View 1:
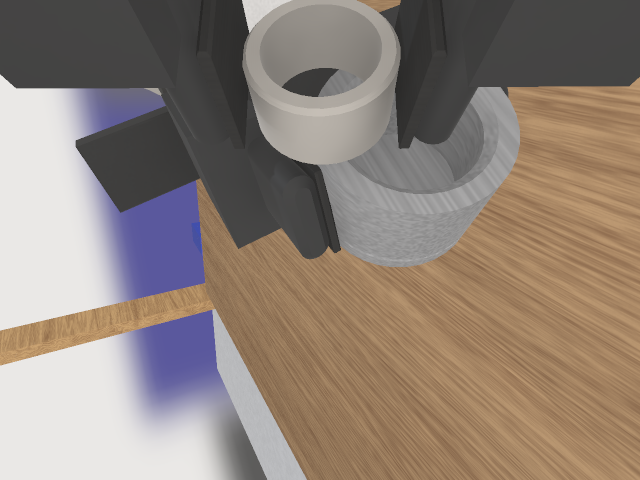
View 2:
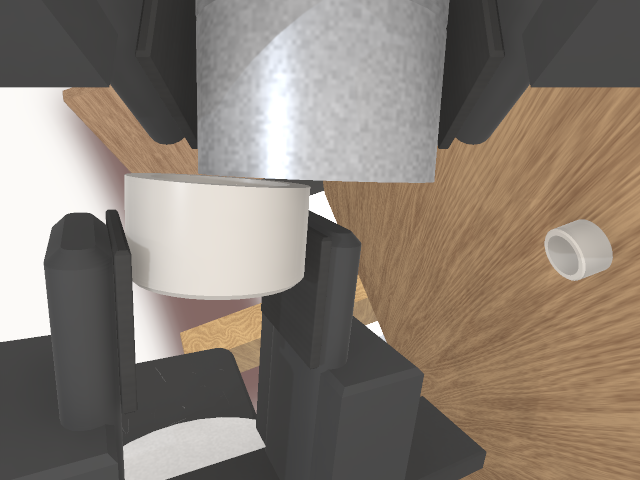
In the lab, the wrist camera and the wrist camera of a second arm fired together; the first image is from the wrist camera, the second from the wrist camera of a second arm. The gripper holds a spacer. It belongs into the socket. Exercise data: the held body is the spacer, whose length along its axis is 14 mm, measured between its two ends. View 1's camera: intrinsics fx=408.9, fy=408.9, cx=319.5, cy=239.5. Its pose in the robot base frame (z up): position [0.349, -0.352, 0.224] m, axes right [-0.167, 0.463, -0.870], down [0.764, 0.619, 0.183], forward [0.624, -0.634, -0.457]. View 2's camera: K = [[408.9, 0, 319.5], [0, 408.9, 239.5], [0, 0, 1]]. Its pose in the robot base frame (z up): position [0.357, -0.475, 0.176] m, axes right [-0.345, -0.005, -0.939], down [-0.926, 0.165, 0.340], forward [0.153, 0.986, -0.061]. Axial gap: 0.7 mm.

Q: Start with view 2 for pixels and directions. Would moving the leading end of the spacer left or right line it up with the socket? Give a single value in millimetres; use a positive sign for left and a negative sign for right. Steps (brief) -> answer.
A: Leading end at (222, 179), socket at (316, 177)
Gap along the axis ≈ 0.7 mm
Pushed straight in, it lands at (222, 175)
Its miss has a component of 93.6 px left
Scale that way ≈ 6.32 px/mm
Offset = 93.6 / 6.32 = 14.8 mm
Answer: -14.8
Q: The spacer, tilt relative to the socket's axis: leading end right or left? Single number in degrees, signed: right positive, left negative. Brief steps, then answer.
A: Leading end at (222, 179)
10 mm back along its center line: (220, 246)
If it were straight, that would be at (222, 247)
The difference has a component of 2.7 px left
At about 6.8 px/mm, that's 2.7 / 6.8 = 0.4 mm
Its tail end leans asin(0.4 / 10) = 2° that way, so its leading end points right
Answer: 2
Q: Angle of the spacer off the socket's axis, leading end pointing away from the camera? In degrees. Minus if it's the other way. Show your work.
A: Leading end at (222, 179)
10 mm back along its center line: (220, 246)
If it were straight, that would be at (222, 247)
The difference has a component of 0.1 px farther from the camera
At about 1.53 px/mm, that's 0.1 / 1.53 = 0.1 mm
Its tail end leans asin(0.1 / 10) = 1° that way, so its leading end points closer to the camera
Answer: -1
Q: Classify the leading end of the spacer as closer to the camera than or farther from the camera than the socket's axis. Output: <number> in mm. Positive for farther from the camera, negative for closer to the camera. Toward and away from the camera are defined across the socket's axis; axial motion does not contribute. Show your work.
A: View 2: leading end at (222, 179), socket at (316, 177)
View 1: leading end at (323, 107), socket at (414, 122)
Let g be the gap along the axis, d the offset away from view 2's camera, and s the offset to the right in view 2
s ≈ -14.8 mm
In view 2 it looks 0.9 mm out along the axis: 1.0 g - 0.02 d = 0.9
In view 1 it looks -17.5 mm across the axis (right is positive): 0.66 d + 0.75 s = -17.5
Solving: g = 0.7 mm, d = -9.7 mm
Answer: -9.7
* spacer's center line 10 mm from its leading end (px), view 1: (321, 67)
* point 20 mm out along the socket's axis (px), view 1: (442, 31)
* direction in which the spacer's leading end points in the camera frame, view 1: [0.04, 0.37, 0.93]
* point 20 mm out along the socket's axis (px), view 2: (312, 288)
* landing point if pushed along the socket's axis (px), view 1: (323, 109)
